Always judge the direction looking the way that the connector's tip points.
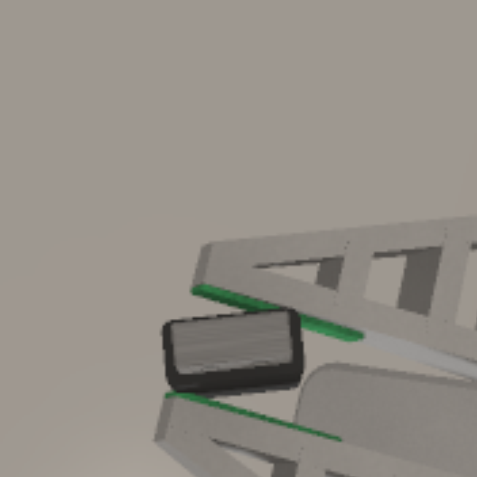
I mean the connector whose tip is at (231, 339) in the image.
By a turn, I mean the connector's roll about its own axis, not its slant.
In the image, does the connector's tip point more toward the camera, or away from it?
Toward

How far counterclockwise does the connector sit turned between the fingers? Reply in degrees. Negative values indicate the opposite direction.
-19.5

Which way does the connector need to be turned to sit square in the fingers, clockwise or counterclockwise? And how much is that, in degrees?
Counterclockwise, 19.5°
